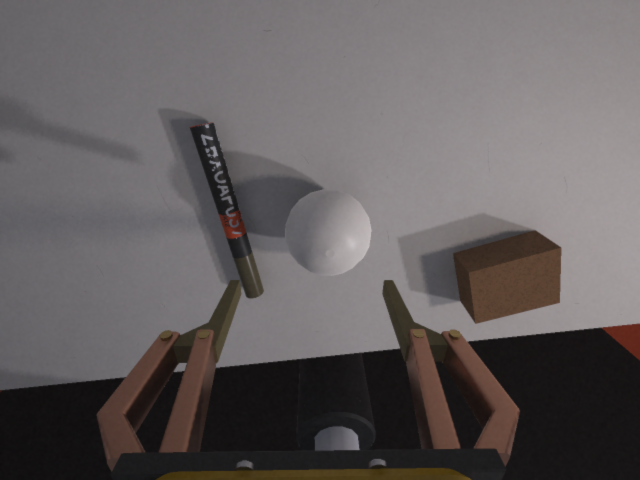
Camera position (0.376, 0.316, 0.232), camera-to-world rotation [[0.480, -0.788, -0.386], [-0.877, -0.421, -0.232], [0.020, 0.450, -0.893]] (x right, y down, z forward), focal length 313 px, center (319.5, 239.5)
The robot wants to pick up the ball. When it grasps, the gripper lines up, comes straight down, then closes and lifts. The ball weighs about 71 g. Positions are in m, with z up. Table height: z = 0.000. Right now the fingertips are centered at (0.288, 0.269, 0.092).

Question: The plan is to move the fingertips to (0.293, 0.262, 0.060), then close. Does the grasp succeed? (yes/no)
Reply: no

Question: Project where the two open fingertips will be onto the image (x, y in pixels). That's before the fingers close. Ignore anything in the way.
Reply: (264, 256) and (386, 257)

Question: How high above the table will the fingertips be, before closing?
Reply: 0.060 m

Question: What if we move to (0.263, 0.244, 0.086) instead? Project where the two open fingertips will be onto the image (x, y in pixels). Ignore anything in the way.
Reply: (265, 327) and (392, 327)

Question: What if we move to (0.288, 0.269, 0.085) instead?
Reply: (243, 279) and (380, 280)
